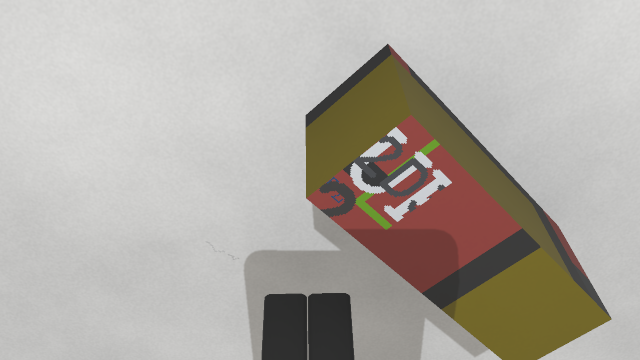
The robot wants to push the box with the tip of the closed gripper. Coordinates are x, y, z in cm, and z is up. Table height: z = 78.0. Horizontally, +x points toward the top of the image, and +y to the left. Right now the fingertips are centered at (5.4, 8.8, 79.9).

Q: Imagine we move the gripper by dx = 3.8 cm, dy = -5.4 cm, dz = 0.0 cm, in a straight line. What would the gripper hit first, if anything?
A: The box
